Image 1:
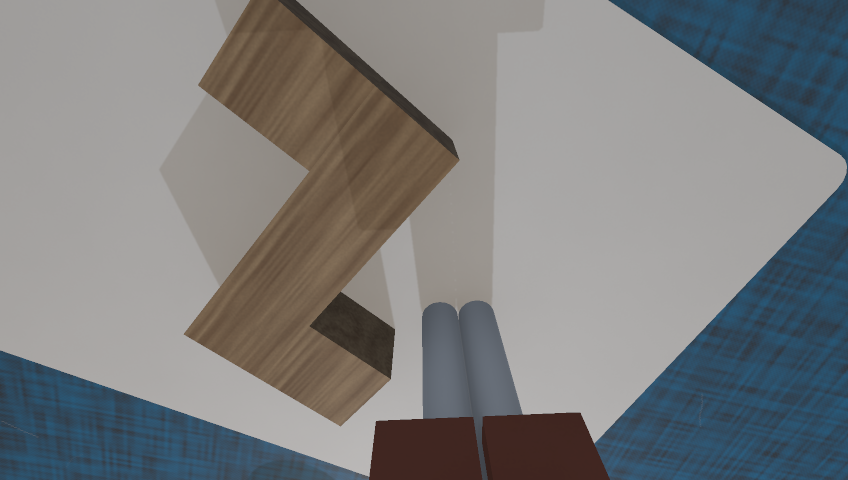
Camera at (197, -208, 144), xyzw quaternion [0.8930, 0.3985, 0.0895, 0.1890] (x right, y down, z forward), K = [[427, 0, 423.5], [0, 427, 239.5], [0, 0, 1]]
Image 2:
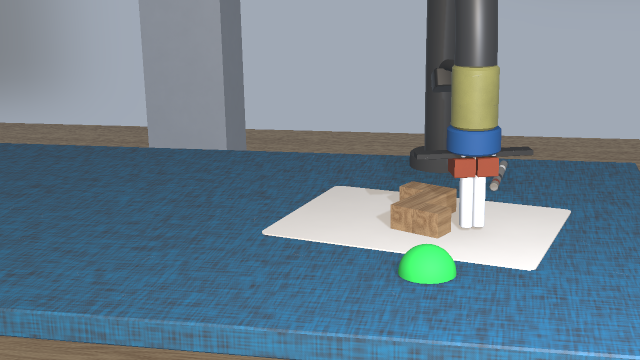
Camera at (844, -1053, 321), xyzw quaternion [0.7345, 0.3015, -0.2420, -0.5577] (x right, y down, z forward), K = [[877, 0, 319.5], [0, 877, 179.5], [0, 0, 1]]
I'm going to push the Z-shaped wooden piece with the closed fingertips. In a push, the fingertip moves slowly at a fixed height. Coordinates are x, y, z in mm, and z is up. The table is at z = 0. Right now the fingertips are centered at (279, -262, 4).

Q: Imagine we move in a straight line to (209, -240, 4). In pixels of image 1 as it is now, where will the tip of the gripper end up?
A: (373, 149)

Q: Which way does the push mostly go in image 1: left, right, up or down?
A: up

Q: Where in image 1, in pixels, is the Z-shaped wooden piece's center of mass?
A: (319, 235)

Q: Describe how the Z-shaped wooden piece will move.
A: It slides, and turns counterclockwise by about 25° (seen from above).
